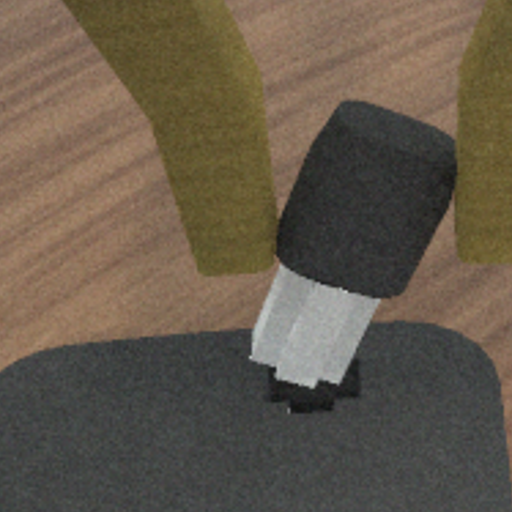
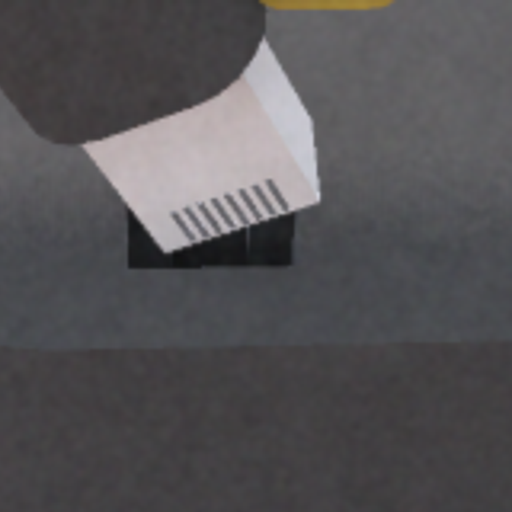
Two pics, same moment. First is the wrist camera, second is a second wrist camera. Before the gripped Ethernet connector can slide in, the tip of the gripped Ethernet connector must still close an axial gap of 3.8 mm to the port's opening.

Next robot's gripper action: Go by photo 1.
Swing the gripped Ethernet connector's tail end 25° left and 5° toward the camera, pivoting on its bottom. Move the gripped Ethernet connector 2 mm right. Then slide it straight in.
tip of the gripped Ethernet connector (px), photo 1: (295, 358)
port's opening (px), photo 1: (312, 379)
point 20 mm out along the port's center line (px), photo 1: (297, 260)
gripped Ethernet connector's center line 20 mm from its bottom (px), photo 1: (354, 229)
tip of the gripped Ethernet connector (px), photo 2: (239, 189)
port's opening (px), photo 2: (213, 228)
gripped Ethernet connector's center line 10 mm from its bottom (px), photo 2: (178, 98)
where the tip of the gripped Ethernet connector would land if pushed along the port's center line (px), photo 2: (238, 231)
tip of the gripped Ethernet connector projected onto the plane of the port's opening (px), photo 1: (298, 379)
